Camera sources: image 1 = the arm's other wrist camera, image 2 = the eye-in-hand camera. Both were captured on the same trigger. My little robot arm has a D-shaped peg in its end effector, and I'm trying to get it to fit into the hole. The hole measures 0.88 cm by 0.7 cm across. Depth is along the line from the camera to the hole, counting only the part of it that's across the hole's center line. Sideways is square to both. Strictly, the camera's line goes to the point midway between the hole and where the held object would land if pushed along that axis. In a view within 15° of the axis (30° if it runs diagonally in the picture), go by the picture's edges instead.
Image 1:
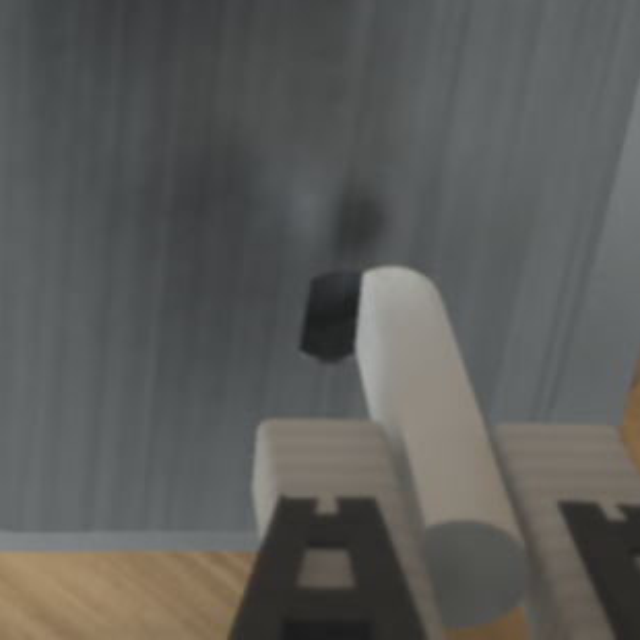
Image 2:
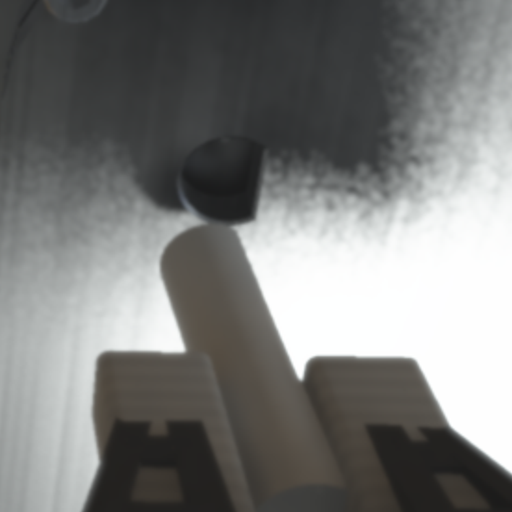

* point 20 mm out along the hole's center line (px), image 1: [401, 468]
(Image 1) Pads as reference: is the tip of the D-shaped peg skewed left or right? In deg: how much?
right, 3°
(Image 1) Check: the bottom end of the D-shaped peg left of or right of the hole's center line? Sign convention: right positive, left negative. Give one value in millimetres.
4
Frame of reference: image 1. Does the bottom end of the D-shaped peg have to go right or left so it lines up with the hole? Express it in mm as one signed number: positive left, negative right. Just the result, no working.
4
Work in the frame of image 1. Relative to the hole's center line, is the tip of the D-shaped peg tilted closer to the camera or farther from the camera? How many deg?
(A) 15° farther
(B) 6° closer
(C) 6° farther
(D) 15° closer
C
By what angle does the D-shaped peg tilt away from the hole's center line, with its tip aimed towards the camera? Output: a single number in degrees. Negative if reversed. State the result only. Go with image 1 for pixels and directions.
-6
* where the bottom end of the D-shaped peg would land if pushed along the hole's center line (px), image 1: [368, 269]
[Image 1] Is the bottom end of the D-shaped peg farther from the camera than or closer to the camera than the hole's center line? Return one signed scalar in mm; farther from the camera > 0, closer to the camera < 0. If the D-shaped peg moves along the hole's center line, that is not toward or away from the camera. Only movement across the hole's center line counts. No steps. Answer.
-3
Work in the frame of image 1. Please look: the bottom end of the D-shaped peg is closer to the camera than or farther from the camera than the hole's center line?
closer
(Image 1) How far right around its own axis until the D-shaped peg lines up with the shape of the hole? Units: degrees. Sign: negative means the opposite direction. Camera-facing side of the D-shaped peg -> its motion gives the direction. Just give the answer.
2
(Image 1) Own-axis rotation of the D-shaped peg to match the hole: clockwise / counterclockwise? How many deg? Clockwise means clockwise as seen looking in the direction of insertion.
clockwise, 2°
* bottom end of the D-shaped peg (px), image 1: [389, 312]
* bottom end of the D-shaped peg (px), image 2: [205, 262]
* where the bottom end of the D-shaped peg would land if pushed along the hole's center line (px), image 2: [199, 225]
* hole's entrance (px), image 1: [336, 318]
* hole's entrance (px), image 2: [229, 181]
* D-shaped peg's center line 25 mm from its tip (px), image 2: [280, 460]
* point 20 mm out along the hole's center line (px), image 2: [255, 303]
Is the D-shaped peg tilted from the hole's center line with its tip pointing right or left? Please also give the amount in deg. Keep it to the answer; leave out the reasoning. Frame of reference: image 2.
left, 7°
